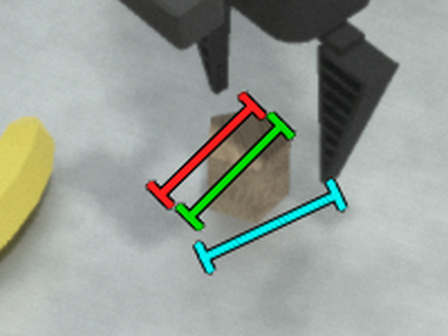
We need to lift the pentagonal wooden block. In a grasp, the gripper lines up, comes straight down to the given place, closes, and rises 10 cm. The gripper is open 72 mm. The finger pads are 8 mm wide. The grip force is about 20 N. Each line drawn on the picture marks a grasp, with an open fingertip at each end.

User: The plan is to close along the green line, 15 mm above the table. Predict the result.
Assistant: It's held firmly, and lifts cleanly.
